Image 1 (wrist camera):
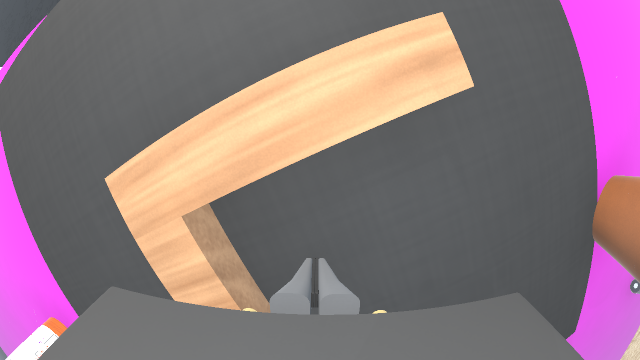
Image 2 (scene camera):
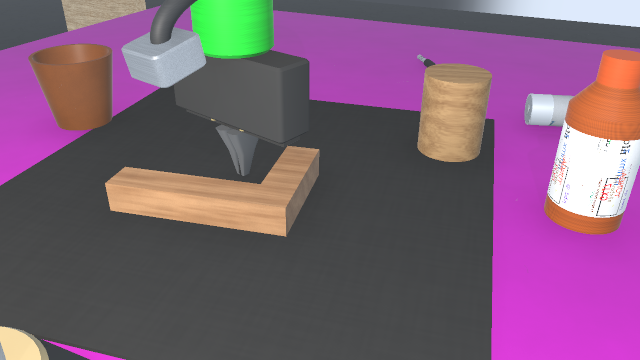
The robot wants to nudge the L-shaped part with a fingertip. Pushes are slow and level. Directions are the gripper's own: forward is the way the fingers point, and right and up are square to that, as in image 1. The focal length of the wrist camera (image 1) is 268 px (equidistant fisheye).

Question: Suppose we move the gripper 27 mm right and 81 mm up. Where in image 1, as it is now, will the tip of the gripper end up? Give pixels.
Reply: (387, 75)

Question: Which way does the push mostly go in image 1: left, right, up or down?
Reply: up

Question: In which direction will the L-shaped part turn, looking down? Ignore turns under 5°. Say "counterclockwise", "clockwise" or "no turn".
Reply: counterclockwise

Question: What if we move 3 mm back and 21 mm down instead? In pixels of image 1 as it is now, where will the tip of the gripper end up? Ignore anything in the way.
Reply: (314, 304)

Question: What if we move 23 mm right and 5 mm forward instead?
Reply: (365, 258)
